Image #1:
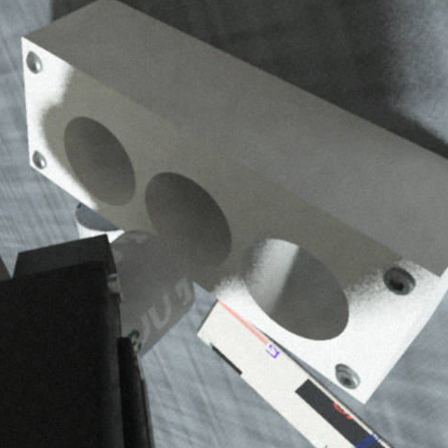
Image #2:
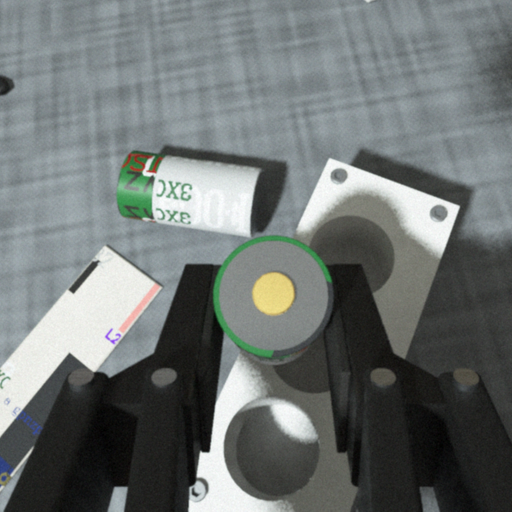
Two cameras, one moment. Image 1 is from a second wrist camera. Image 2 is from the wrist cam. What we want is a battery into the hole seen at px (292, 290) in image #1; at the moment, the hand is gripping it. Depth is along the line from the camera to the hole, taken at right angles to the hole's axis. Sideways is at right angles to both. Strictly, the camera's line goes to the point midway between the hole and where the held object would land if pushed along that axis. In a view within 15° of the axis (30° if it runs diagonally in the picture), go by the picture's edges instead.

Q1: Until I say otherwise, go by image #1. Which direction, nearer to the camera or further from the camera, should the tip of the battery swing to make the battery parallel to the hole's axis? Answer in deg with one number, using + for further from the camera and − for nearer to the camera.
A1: -7.1
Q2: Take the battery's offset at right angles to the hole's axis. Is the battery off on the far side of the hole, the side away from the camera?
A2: Yes
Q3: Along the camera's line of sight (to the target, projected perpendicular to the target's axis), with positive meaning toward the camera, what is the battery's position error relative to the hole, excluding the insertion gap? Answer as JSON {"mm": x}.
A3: {"mm": -23.3}
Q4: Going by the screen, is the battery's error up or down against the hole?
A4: The error is up on the screen.
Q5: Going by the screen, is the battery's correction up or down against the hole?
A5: The correction is down on the screen.
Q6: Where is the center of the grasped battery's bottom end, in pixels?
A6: (152, 274)
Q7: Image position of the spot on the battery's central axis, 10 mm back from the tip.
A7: (128, 294)
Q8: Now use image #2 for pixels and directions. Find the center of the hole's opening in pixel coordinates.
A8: (271, 446)
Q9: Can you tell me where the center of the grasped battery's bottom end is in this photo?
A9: (273, 318)
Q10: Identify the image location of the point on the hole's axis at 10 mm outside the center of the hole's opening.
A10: (268, 445)
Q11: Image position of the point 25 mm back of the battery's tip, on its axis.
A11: (273, 308)
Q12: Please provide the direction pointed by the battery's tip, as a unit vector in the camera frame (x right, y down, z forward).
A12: [0.00, 0.32, 0.95]
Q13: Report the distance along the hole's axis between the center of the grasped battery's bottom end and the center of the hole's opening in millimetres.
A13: 10.3 mm
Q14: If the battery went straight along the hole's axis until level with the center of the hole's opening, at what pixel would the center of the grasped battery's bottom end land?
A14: (275, 325)
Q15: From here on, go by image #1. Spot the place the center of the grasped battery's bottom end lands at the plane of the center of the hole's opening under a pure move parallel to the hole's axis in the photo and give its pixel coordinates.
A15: (178, 252)
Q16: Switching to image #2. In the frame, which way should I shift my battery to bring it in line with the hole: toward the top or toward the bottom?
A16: bottom
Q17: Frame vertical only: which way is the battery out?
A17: Toward the top
